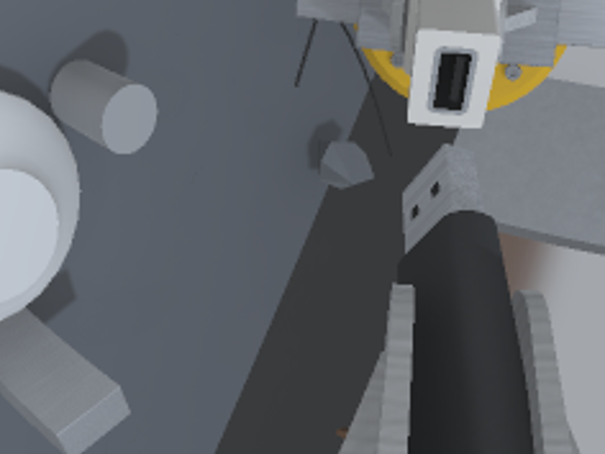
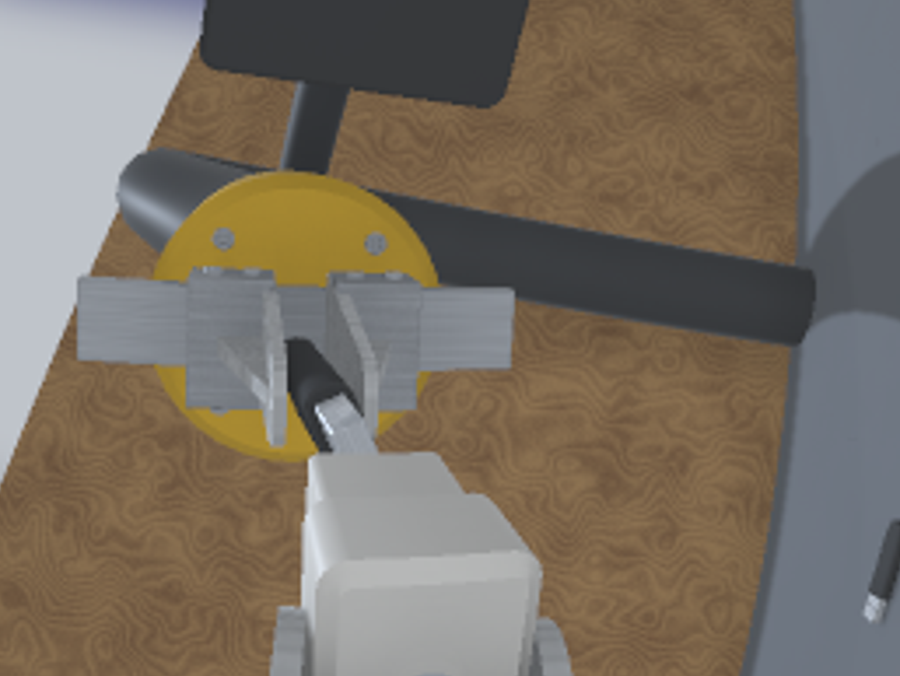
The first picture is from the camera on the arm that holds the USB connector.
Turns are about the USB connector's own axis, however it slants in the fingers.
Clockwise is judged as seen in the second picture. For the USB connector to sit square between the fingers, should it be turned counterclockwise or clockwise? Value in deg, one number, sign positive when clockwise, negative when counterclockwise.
24
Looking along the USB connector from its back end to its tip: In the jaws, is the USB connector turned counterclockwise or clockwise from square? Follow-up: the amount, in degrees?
clockwise, 24°
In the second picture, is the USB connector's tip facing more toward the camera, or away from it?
toward
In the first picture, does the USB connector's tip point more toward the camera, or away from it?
away
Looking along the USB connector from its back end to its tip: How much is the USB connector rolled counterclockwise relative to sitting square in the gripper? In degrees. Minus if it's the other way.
-24
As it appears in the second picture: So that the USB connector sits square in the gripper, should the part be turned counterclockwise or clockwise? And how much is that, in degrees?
clockwise, 24°
